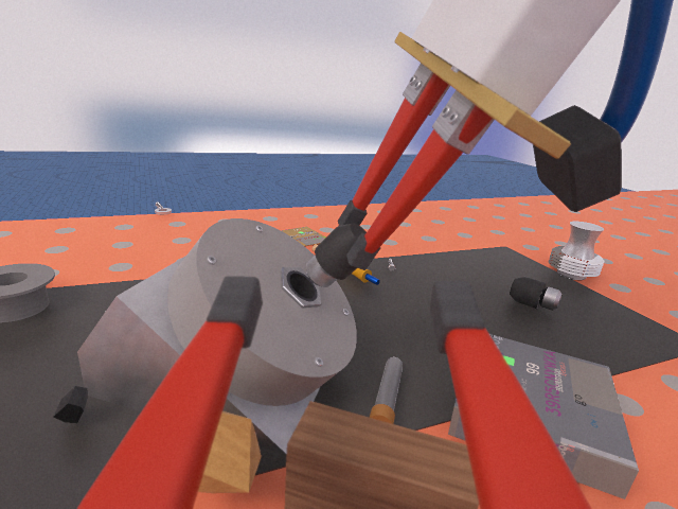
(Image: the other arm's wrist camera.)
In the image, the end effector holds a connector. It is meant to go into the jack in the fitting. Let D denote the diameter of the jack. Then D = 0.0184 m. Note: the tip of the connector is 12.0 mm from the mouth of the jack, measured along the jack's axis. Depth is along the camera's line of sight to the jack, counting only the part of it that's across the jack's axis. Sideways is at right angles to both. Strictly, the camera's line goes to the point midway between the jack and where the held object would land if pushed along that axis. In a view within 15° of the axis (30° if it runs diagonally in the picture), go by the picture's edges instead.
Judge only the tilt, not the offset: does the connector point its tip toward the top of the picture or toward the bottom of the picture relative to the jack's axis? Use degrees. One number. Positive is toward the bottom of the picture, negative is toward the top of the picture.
-1
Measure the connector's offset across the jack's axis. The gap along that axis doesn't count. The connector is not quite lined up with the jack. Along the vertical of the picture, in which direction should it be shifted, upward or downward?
Upward
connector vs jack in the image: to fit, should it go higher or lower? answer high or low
high
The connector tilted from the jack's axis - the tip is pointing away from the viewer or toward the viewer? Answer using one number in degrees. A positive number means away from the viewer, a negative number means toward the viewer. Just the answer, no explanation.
2
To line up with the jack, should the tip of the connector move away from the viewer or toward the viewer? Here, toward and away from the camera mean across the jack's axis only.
Away
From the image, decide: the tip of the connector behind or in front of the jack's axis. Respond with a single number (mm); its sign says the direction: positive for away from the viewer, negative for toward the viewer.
-2.4
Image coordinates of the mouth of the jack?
(302, 285)
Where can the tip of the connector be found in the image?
(315, 276)
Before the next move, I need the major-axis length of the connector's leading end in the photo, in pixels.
22
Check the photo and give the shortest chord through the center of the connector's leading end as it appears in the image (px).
12
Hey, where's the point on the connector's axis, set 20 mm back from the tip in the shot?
(338, 255)
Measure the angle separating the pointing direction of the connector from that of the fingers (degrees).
13
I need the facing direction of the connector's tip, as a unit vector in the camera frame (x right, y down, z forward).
[-0.65, 0.60, 0.47]
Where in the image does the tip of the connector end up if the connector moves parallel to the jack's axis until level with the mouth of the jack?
(302, 289)
